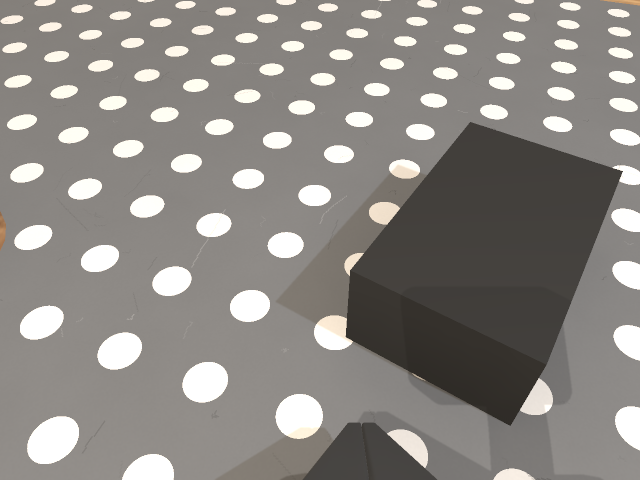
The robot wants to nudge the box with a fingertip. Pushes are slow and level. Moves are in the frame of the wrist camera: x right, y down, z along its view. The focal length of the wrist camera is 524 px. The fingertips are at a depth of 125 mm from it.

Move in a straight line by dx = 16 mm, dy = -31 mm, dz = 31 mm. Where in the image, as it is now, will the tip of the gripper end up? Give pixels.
(405, 300)

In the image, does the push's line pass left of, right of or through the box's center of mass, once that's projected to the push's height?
Left of it

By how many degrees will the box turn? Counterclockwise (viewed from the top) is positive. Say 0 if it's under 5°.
-9
